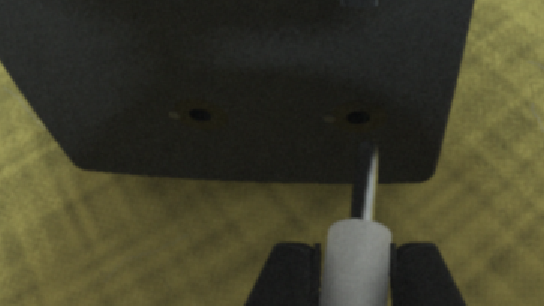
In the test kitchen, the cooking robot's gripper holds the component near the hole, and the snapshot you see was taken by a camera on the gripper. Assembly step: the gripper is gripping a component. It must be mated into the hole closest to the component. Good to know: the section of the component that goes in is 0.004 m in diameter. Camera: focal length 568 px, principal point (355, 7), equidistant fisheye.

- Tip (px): (368, 145)
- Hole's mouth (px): (358, 117)
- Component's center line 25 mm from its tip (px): (355, 274)
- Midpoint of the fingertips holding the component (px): (355, 254)
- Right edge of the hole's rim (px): (370, 117)
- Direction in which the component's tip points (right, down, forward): [0.09, -0.63, 0.77]
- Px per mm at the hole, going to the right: 5.6
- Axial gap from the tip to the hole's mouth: 4 mm
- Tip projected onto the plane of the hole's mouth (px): (368, 125)

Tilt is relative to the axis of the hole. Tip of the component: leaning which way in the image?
Right

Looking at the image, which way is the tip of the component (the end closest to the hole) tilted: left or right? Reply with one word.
right

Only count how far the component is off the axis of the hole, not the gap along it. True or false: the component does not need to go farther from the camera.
True

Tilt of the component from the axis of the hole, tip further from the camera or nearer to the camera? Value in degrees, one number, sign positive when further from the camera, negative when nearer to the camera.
+7

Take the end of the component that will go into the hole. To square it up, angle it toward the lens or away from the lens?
Toward the lens

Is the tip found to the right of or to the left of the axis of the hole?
Right

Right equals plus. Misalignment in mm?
2 mm
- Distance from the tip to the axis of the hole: 3 mm
